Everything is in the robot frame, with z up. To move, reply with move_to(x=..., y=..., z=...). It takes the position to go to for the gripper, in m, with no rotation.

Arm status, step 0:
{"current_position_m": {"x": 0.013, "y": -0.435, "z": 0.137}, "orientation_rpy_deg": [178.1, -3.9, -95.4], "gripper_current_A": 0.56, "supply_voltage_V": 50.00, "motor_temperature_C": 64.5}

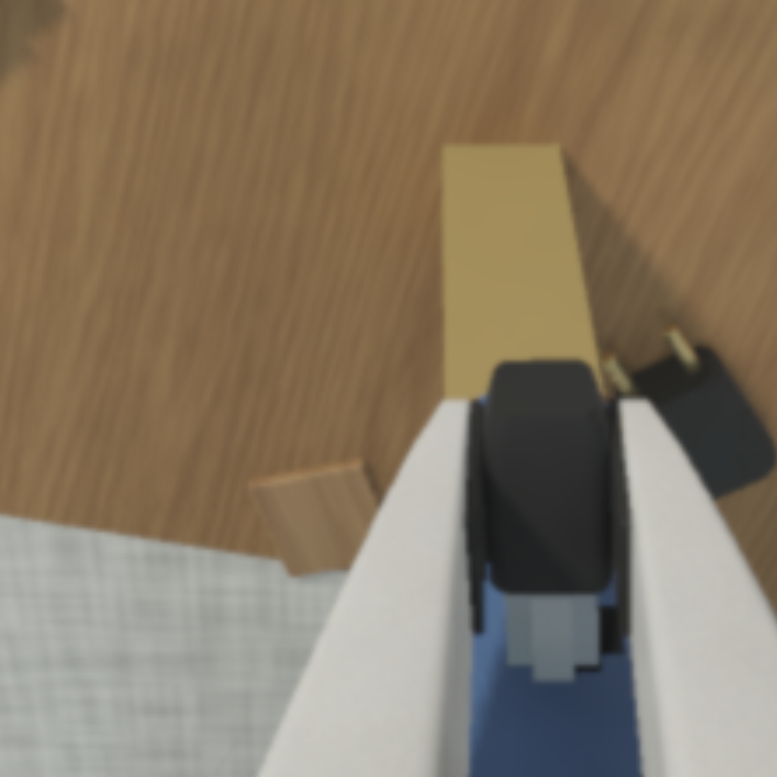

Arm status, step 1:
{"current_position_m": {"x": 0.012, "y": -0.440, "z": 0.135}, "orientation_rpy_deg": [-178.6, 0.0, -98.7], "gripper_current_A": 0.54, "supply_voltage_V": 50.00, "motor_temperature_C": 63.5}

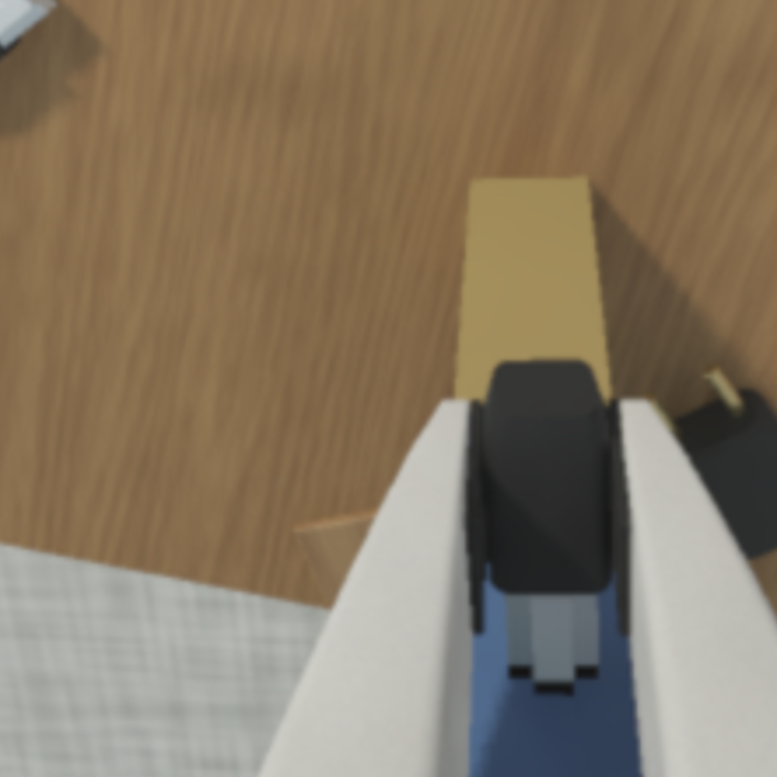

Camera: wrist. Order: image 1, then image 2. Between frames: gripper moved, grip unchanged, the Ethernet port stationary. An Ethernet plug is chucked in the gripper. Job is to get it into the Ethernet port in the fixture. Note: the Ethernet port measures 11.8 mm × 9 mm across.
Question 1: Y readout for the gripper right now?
-0.440
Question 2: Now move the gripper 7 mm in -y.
move_to(x=0.012, y=-0.447, z=0.135)
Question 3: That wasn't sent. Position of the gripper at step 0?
{"x": 0.013, "y": -0.435, "z": 0.137}
